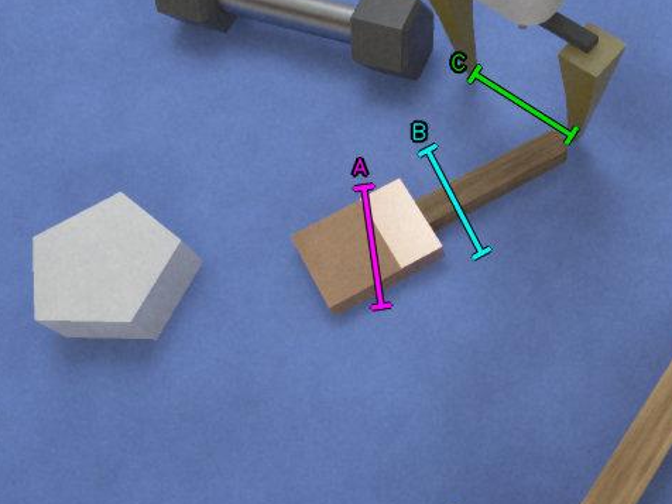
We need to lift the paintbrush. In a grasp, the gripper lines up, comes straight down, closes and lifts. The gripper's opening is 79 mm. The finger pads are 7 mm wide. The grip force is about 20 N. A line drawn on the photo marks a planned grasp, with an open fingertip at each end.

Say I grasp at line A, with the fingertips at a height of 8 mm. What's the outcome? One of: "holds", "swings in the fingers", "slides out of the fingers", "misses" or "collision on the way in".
holds
